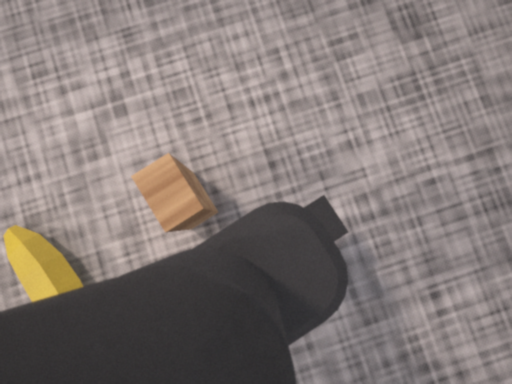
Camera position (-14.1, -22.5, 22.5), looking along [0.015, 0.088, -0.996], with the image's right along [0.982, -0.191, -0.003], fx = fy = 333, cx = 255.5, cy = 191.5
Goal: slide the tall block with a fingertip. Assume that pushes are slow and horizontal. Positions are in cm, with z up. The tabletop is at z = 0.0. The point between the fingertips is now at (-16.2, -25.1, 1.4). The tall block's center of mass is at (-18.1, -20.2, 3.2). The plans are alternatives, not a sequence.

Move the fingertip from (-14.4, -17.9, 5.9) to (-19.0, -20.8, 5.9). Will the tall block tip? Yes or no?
Yes

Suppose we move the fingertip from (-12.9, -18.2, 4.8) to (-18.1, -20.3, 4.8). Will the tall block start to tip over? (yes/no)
yes

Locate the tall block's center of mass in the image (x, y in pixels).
(181, 197)
